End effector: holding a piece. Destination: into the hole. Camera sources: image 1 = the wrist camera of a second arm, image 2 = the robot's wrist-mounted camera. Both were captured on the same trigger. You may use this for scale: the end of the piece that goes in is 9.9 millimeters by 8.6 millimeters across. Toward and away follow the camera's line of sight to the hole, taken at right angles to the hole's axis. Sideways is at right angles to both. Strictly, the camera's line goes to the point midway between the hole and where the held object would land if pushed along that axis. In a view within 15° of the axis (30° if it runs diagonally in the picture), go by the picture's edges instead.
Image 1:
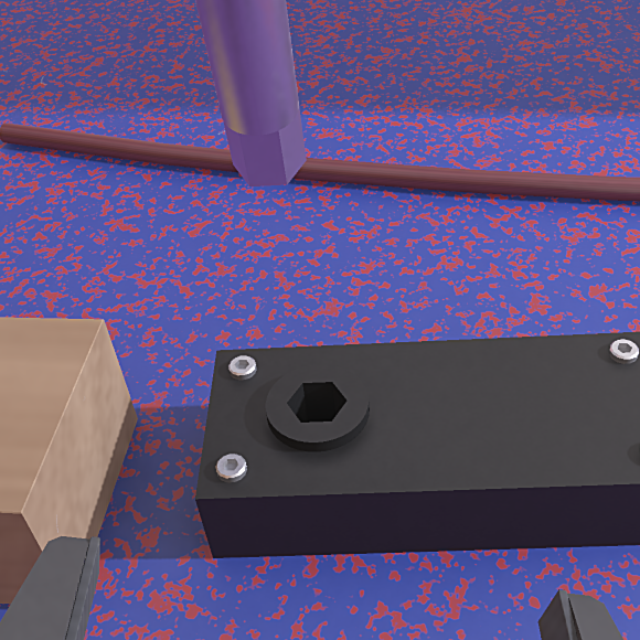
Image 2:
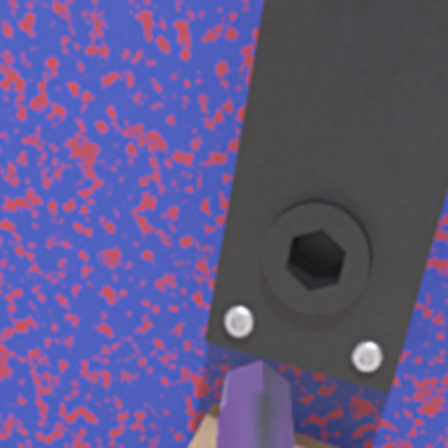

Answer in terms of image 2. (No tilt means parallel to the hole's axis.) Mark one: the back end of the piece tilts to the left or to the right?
right
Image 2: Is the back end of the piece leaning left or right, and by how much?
Right, 11°
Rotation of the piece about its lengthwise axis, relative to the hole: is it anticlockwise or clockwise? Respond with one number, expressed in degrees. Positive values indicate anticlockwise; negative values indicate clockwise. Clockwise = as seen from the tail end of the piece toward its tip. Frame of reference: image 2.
0
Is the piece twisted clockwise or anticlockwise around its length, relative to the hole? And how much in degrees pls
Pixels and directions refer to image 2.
0 deg
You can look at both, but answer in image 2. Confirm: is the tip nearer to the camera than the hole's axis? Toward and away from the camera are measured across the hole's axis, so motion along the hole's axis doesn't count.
No
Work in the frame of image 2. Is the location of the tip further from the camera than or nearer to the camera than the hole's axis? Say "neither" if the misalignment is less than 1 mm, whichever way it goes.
Further
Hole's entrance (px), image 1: (316, 401)
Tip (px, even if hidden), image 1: (270, 165)
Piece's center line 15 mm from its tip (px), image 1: (254, 75)
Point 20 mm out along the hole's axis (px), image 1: (306, 317)
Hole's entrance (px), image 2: (315, 260)
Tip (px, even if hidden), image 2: (255, 392)
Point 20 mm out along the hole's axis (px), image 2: (294, 303)
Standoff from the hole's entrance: 48 mm
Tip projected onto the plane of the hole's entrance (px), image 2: (312, 275)
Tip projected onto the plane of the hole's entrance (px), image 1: (303, 402)
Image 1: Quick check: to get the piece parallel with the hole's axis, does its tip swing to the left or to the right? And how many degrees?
Left, 1 deg
